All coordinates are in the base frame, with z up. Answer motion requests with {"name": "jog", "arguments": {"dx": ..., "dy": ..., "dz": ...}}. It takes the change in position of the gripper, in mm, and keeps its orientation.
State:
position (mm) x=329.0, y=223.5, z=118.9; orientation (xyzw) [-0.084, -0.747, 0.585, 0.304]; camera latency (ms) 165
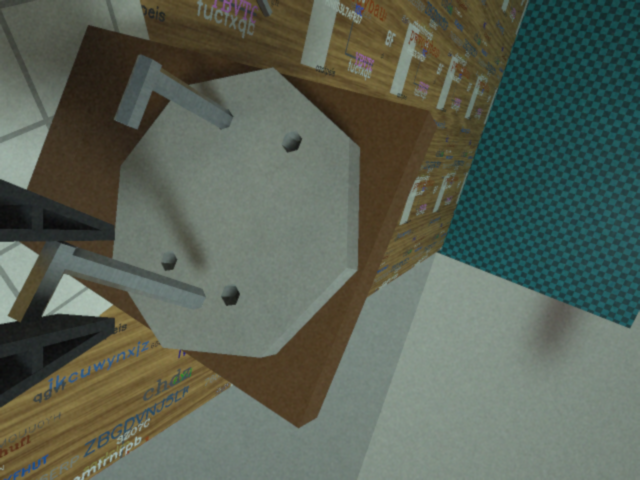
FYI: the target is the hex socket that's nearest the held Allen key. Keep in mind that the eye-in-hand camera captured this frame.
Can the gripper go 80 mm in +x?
{"name": "jog", "arguments": {"dx": 80.0, "dy": 0.0, "dz": 0.0}}
